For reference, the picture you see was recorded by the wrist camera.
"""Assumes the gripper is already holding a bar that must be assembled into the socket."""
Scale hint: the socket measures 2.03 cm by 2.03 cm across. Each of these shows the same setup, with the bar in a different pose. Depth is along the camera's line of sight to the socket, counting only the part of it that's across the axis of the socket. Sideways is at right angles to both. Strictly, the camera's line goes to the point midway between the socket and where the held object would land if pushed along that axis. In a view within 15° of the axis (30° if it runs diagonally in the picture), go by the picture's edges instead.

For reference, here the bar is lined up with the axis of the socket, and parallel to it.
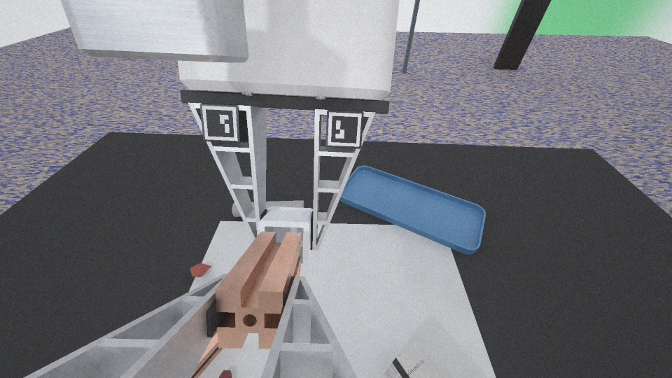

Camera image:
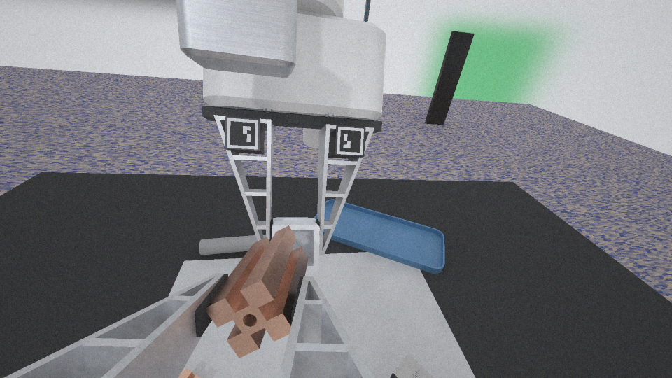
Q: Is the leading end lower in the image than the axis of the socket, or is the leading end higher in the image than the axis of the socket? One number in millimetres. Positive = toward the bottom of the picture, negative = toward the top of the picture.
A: -2.1
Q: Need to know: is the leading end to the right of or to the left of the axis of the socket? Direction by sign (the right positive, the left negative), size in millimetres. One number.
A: -7.8
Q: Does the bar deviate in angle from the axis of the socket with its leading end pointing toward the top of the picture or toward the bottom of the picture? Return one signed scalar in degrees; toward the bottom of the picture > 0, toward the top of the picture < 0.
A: -11
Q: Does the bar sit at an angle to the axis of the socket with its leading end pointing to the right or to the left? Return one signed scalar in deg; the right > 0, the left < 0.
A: 11
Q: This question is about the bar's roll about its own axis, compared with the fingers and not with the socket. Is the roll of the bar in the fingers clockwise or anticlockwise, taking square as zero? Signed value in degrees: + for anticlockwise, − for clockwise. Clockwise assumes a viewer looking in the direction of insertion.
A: 30
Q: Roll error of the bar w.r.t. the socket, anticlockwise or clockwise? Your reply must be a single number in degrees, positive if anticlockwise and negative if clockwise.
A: 30
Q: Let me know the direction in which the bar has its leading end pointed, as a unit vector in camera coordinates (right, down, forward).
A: [-0.02, -0.19, 0.98]
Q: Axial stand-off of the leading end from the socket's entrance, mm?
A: Can't tell exactly from nearly end-on: probably 8 to 23 mm. A side view would settle it.

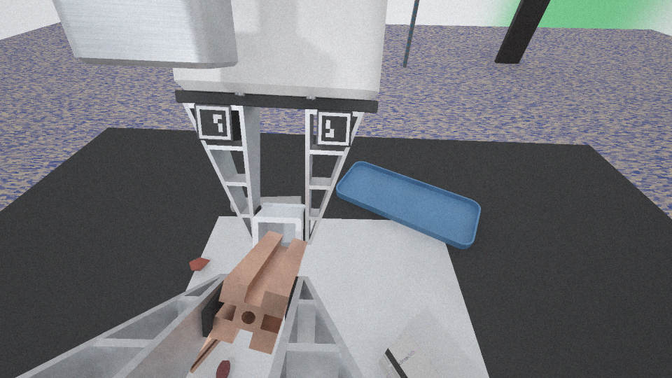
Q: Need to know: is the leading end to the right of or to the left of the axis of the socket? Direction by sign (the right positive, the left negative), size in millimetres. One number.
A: 6.1
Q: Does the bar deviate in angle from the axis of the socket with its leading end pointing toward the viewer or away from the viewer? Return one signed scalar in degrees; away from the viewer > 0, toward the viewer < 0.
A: 4
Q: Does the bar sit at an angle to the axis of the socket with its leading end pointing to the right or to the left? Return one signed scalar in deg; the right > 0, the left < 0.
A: 3
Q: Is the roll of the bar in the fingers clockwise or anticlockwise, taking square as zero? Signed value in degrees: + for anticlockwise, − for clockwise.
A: -14
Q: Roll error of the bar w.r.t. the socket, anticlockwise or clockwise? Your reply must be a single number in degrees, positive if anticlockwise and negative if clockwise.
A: -14
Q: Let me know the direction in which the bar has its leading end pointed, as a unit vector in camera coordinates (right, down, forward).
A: [0.00, -0.13, 0.99]
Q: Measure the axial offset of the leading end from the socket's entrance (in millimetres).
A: 12.6 mm

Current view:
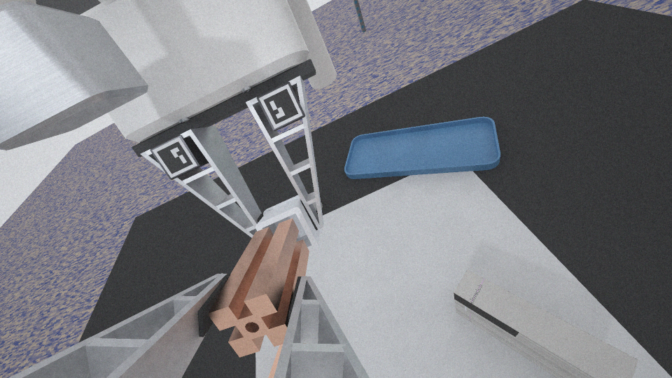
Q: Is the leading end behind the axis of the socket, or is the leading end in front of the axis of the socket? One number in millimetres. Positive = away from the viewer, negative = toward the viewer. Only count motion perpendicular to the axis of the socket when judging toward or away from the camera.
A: -2.4
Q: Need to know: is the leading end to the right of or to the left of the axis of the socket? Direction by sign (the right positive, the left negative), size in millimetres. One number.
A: -1.0
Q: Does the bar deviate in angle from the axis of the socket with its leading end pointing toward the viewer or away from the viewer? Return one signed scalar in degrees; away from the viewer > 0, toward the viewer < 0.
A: -7
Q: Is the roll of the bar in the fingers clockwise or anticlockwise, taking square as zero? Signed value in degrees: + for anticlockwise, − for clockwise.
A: 25
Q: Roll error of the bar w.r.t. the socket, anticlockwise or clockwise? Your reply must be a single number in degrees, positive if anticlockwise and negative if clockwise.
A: -3
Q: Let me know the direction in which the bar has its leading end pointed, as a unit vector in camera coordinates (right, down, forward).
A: [-0.01, -0.34, 0.94]
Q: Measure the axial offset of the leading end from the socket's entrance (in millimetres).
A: 12.0 mm

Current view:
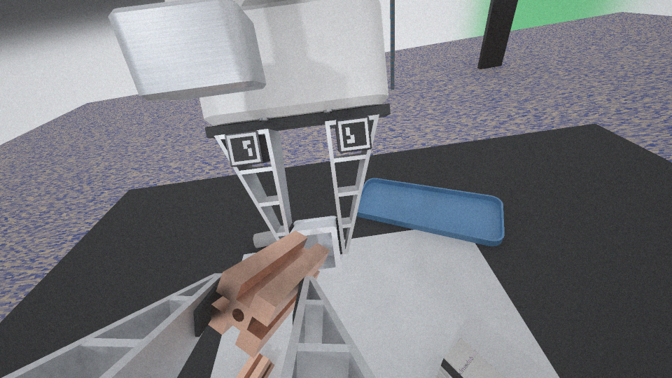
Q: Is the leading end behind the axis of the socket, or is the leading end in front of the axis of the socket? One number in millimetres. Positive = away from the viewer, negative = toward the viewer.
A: -1.6
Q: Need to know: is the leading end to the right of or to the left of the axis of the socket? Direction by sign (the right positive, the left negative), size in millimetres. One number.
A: -4.8
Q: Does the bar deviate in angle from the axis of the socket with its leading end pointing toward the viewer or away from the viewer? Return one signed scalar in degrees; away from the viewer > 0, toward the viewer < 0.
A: -6
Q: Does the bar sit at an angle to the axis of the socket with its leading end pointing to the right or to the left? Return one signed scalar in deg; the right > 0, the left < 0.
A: 17
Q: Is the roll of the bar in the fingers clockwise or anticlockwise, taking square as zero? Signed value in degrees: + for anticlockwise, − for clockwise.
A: -22
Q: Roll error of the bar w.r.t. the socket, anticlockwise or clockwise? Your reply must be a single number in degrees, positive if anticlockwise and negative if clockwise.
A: -32
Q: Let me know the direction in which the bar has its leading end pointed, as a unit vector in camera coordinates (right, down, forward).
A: [0.30, -0.10, 0.95]
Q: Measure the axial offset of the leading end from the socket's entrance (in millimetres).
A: 14.8 mm

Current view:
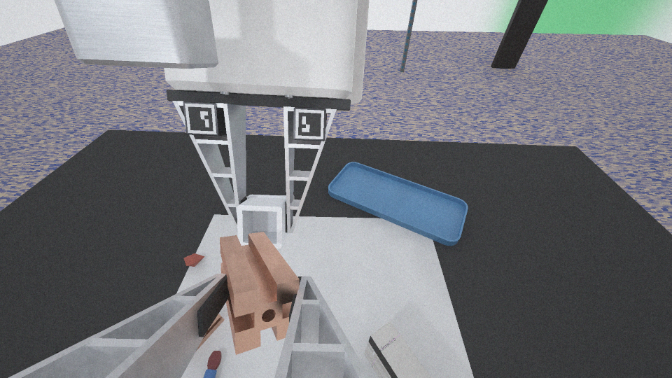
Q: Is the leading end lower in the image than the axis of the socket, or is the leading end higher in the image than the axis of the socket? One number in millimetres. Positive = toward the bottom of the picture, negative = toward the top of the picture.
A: 3.2
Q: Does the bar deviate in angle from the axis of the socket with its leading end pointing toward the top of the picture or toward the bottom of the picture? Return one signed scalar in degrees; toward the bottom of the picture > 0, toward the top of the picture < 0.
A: 0
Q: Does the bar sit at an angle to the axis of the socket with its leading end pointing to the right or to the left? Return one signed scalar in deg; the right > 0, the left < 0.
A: -28
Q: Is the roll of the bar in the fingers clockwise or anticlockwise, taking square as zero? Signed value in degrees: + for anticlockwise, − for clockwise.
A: 0
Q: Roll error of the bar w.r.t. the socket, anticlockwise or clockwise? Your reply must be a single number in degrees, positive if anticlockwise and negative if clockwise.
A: 0
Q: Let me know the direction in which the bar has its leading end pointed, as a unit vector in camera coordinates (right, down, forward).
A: [-0.48, -0.17, 0.86]
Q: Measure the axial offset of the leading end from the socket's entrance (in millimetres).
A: 29.3 mm

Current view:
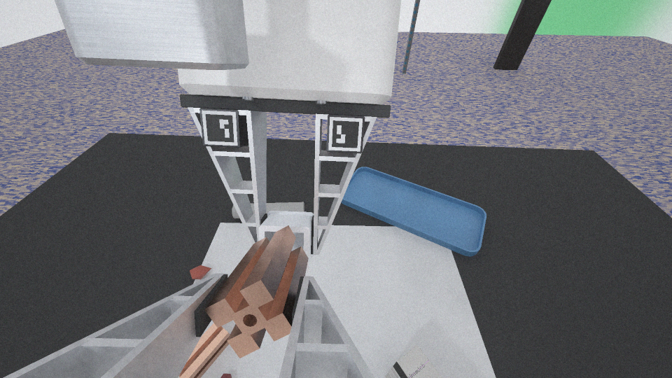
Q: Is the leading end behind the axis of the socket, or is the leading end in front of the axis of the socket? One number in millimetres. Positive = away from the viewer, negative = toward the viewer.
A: -1.9
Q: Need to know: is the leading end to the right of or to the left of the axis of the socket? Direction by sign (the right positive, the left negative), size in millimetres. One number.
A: -1.2
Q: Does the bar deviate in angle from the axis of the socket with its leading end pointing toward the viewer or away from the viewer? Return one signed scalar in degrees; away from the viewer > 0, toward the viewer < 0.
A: 0
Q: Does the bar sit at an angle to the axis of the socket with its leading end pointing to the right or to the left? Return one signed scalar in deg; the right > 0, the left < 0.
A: 0
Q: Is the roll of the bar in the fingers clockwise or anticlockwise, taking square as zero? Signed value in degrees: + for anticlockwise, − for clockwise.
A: 31
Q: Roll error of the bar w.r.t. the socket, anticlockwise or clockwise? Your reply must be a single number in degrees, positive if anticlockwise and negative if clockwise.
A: 31
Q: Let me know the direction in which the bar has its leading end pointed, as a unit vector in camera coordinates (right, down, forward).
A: [-0.02, -0.19, 0.98]
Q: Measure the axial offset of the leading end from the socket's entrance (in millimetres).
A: 5.6 mm
